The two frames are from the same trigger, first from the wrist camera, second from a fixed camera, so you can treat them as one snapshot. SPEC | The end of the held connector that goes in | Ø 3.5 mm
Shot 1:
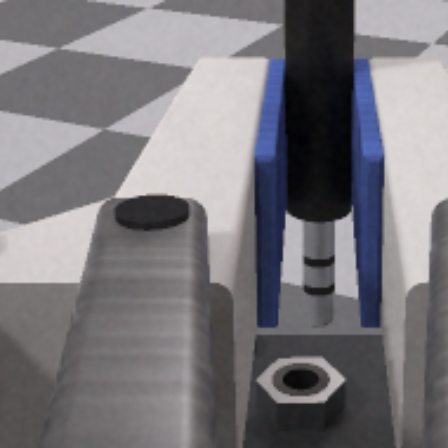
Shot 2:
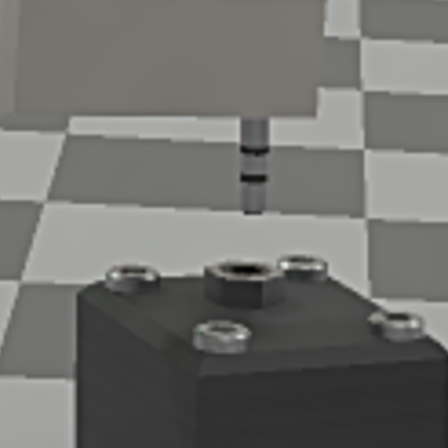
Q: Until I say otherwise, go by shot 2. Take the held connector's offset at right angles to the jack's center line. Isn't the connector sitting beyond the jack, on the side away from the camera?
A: No
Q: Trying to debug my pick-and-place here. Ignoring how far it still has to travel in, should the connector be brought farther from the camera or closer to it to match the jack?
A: Farther
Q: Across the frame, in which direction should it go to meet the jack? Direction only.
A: left
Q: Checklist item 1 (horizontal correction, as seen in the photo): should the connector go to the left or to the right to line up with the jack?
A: Left
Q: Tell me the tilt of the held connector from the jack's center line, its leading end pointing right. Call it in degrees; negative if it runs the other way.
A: 0
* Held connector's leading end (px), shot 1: [318, 321]
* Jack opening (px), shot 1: [300, 379]
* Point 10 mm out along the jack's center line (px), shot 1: [300, 303]
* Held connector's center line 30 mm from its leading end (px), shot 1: [319, 65]
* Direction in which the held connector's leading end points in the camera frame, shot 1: [0.00, 0.93, 0.38]
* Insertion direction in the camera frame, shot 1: [0.00, 0.93, 0.38]
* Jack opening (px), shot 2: [245, 270]
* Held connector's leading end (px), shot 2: [252, 213]
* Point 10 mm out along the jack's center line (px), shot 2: [247, 192]
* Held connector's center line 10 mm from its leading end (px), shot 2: [255, 134]
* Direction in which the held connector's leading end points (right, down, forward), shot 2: [-0.08, 0.93, 0.37]
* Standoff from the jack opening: 8 mm
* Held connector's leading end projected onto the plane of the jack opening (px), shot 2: [251, 274]
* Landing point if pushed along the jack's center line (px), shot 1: [318, 380]
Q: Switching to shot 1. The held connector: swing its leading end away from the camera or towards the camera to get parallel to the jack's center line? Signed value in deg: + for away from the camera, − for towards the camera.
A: 0
